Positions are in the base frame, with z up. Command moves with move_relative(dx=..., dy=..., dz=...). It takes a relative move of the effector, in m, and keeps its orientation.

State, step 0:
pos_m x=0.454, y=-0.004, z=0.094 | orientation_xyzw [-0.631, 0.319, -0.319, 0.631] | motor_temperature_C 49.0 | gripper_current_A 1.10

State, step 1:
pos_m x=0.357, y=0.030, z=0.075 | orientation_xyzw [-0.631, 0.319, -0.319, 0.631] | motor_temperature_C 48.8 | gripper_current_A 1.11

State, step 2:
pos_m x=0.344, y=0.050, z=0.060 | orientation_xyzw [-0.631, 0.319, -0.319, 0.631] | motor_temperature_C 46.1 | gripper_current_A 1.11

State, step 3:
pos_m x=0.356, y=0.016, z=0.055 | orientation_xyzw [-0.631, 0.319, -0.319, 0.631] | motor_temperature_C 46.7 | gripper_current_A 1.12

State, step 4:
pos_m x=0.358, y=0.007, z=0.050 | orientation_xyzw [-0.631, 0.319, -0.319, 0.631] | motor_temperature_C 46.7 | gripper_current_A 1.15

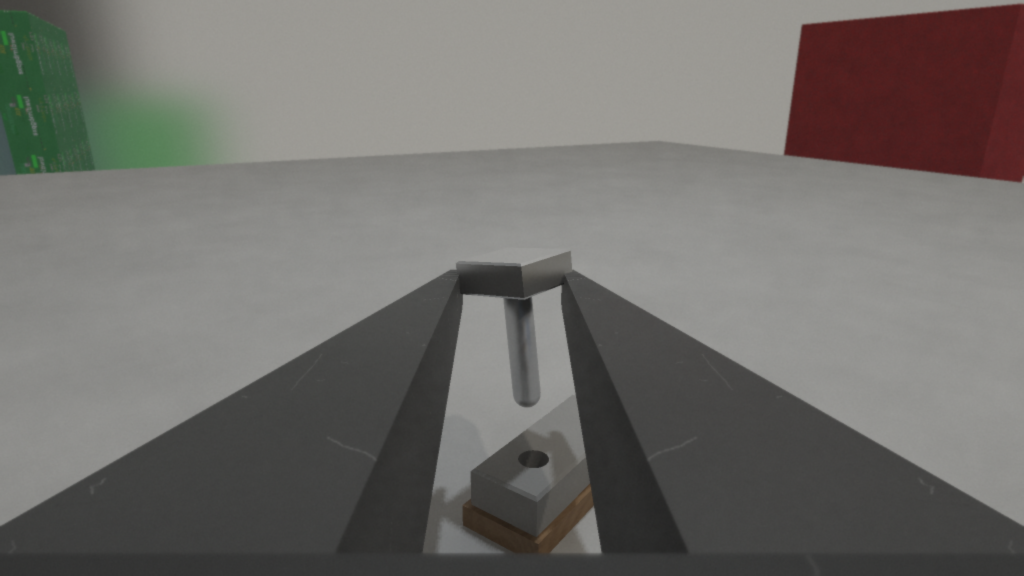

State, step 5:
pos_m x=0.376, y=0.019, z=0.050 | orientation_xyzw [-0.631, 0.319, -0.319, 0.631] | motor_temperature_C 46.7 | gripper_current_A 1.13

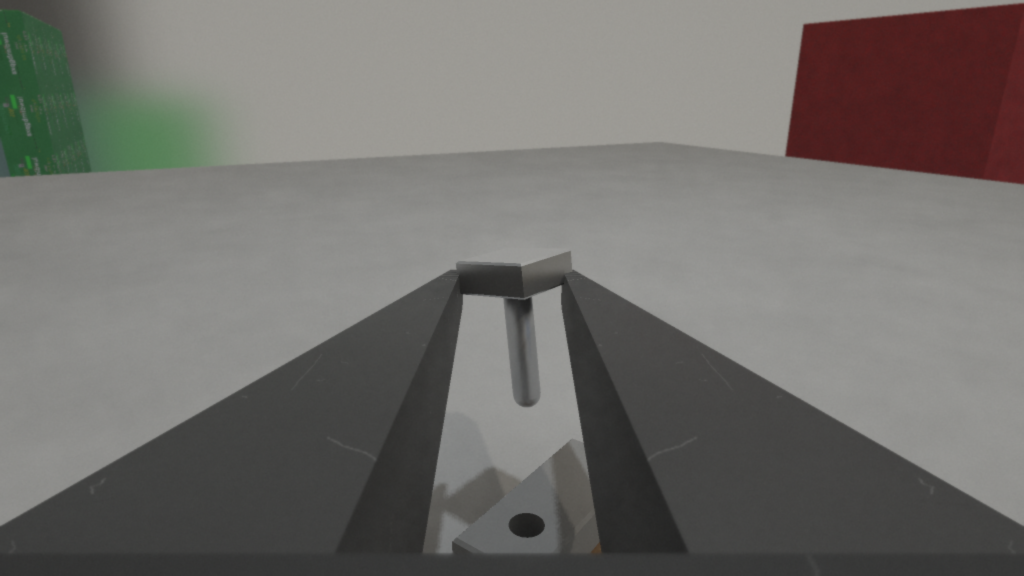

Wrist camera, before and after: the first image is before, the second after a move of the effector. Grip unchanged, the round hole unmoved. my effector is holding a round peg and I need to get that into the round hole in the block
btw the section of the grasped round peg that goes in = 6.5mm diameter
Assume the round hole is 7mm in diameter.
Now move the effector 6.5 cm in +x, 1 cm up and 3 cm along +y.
move_relative(dx=0.065, dy=0.030, dz=0.010)
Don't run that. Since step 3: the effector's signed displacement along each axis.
x=0.020, y=0.003, z=-0.005
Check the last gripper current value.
1.13 A
